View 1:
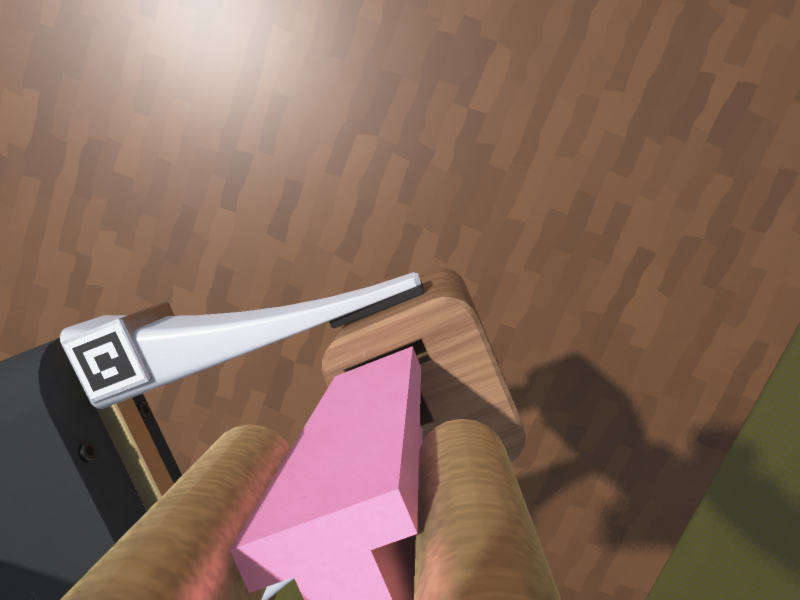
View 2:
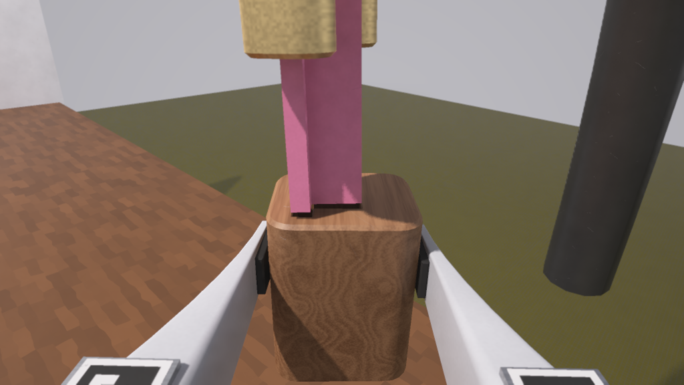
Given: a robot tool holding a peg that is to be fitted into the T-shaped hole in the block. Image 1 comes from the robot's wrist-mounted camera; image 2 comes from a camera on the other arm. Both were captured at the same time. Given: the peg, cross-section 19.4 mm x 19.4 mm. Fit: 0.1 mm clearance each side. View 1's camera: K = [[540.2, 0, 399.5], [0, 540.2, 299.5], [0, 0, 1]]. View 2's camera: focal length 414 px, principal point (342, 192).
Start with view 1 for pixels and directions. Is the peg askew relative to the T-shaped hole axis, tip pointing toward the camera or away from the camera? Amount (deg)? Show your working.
Tip at (389, 399)
50 mm back along its center line: (366, 509)
If it were straight, that would be at (360, 525)
The difference has a component of 16.5 px toward the camera
At about 6.4 px/mm, that's 16.5 / 6.4 = 2.6 mm
Its back end leans asin(2.6 / 50) = 3° that way, so its tip points away from the camera
=> Away, 3°
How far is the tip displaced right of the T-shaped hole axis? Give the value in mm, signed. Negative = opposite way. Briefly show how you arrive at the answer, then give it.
Tip at (389, 399), T-shaped hole at (399, 392)
Gap along the axis ≈ 2.3 mm
Pushed straight in, it lands at (390, 395)
Its miss has a component of 8.5 px left
Scale that way ≈ 4.22 px/mm
Offset = 8.5 / 4.22 = 2.0 mm
=> -2.0
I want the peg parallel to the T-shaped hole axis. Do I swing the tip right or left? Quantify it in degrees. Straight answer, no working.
0°
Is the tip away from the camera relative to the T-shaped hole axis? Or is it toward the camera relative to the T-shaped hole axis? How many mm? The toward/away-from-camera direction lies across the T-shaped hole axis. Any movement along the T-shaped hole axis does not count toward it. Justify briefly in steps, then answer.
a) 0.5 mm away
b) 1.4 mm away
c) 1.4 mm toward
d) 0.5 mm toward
View 1: tip at (389, 399), T-shaped hole at (399, 392)
View 2: tip at (327, 197), T-shaped hole at (327, 201)
Let g be the gap along the axis, d the offset away from view 1's camera, and s the offset to the right in view 1
s ≈ -2.0 mm
In view 1 it looks 2.1 mm out along the axis: 0.35 g + 0.94 d + 0.02 s = 2.1
In view 2 it looks 1.0 mm out along the axis: 0.9 g - 0.25 d + 0.36 s = 1.0
Solving: g = 2.3 mm, d = 1.4 mm
=> b
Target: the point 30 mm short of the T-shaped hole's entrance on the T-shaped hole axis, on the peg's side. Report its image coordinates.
(389, 449)
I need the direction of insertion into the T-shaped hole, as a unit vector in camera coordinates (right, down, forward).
[0.06, -0.18, 0.98]
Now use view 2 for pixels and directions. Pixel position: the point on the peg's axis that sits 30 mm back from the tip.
(324, 93)
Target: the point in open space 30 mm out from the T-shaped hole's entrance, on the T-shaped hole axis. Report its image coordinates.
(328, 101)
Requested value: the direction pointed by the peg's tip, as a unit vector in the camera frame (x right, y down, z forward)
[0.02, 0.92, 0.39]
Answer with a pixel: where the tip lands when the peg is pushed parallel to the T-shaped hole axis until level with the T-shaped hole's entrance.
(327, 204)
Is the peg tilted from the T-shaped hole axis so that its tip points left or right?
Right
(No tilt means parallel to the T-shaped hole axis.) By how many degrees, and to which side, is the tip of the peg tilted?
2° to the right
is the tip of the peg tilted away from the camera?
no
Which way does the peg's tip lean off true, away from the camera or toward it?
Toward
